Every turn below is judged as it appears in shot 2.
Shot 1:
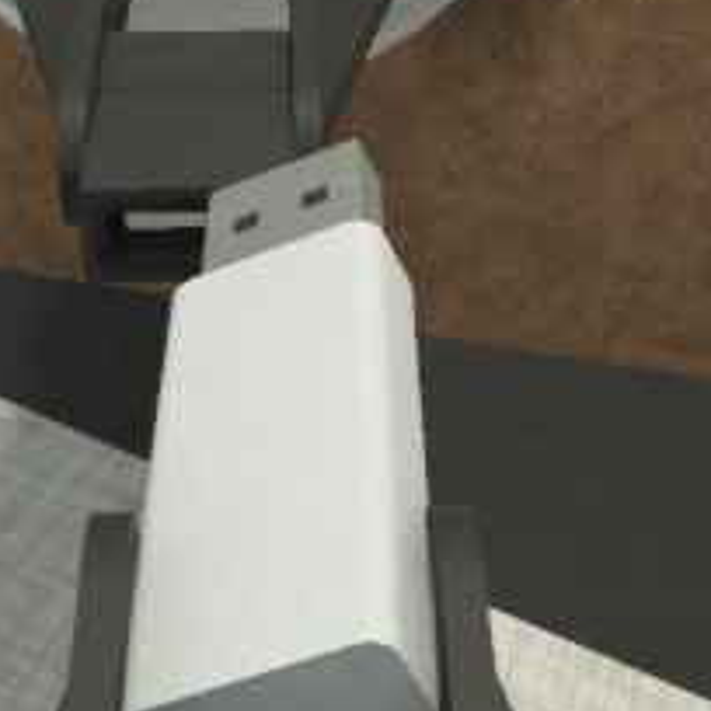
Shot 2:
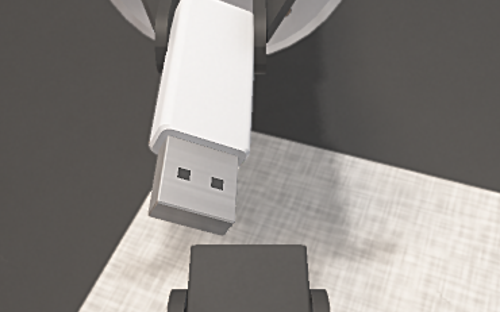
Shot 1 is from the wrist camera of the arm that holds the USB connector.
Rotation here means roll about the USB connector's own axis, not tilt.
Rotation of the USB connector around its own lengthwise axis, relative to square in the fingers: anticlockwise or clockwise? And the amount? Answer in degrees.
Clockwise, 24.6 degrees
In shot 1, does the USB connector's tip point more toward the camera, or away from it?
Away
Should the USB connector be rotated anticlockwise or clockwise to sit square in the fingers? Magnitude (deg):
Anticlockwise, 24.6 degrees
